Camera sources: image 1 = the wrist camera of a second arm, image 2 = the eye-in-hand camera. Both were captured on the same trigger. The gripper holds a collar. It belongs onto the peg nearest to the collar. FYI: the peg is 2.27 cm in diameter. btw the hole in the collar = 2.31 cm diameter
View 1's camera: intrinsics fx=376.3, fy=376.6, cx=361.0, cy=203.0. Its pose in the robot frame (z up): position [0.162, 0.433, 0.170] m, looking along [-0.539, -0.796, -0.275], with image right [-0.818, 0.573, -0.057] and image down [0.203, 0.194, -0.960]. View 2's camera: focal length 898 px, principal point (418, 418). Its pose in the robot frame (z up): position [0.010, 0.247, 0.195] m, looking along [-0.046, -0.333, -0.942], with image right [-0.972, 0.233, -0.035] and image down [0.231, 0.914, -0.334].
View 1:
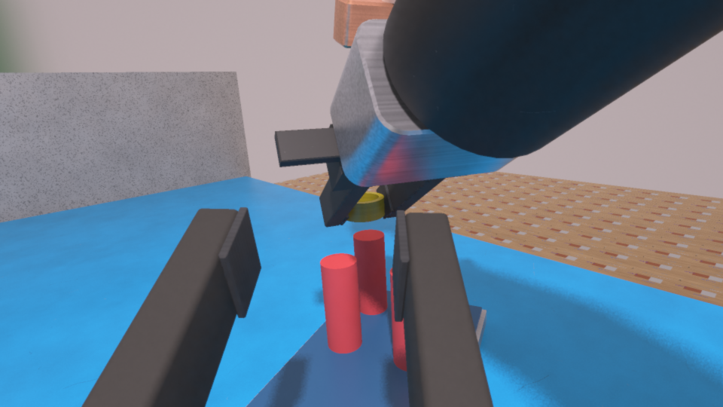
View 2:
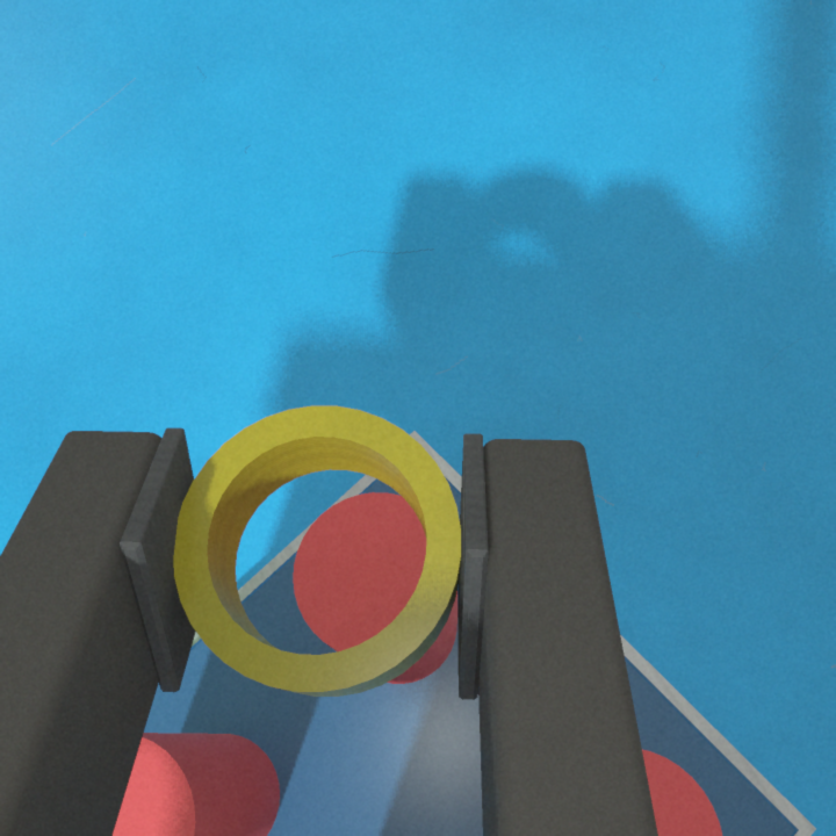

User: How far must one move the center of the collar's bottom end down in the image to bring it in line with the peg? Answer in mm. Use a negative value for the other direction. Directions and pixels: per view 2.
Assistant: -2
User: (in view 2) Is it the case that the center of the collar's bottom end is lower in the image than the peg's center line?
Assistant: Yes
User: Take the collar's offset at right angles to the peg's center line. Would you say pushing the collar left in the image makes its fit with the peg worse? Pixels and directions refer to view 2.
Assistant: Yes
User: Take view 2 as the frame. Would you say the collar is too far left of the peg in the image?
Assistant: Yes
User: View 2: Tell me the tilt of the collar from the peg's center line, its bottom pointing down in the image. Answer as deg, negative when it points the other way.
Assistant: 0
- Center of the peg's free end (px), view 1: (368, 235)
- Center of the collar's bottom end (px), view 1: (363, 215)
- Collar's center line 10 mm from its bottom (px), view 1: (362, 201)
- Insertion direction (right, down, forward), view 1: [0.06, 0.96, 0.28]
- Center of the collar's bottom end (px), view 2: (332, 563)
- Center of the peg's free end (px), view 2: (376, 573)
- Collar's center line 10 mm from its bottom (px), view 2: (320, 547)
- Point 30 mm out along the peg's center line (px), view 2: (353, 524)
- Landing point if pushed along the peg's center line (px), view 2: (347, 584)
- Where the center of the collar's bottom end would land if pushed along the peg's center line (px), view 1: (364, 236)
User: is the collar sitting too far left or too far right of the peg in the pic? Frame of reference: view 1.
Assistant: too far left
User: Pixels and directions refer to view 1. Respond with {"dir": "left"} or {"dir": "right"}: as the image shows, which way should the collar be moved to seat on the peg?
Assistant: {"dir": "right"}
